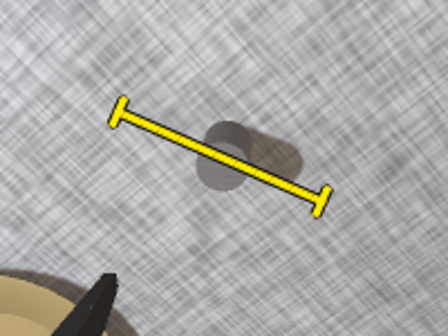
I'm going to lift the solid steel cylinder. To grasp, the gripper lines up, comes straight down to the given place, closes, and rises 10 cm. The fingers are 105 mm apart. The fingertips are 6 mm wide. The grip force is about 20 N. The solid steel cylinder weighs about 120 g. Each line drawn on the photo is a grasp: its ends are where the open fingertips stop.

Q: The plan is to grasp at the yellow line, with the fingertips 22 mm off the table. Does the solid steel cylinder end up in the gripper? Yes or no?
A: Yes
